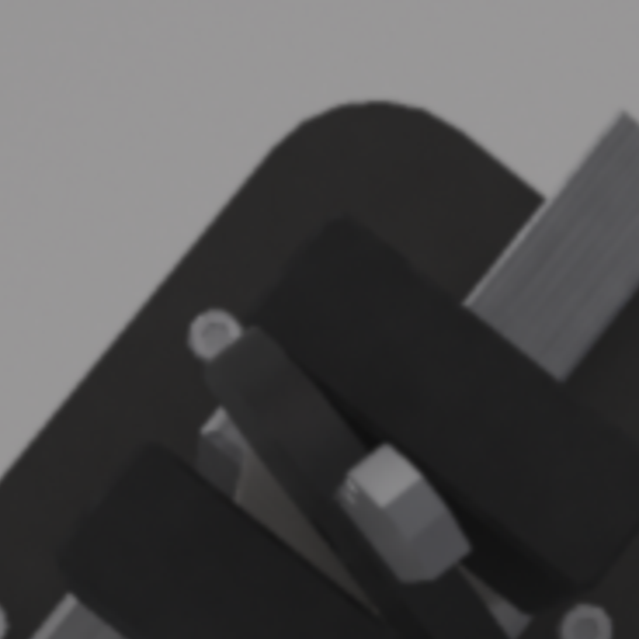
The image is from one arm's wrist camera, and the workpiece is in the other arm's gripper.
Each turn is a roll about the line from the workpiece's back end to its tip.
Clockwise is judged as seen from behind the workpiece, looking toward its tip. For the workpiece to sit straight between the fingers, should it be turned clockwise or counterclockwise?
clockwise
